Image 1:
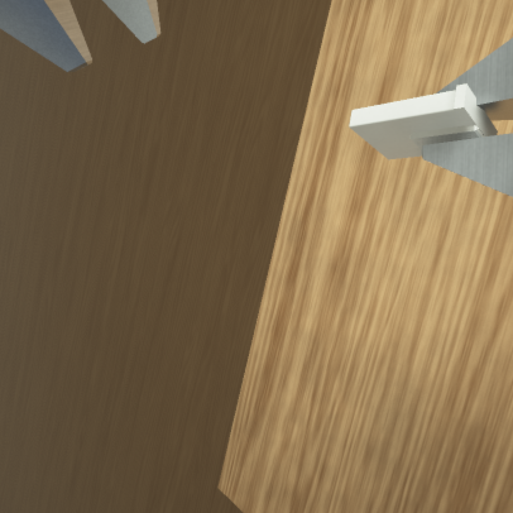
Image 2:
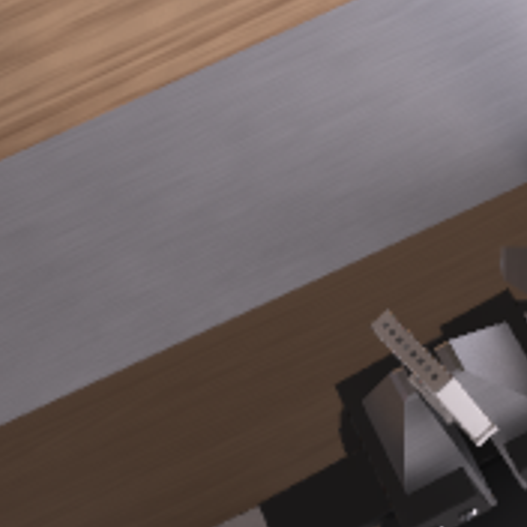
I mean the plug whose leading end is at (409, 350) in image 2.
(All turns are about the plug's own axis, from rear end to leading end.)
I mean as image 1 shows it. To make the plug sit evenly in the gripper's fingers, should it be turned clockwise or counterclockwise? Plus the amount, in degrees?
15° counterclockwise
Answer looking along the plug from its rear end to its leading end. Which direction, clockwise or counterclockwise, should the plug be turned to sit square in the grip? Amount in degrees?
15° counterclockwise
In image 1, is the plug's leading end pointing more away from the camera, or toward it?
away
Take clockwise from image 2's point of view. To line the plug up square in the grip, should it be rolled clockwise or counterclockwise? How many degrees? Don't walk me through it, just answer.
15° clockwise
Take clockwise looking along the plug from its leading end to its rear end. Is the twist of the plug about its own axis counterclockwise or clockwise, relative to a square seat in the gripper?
counterclockwise
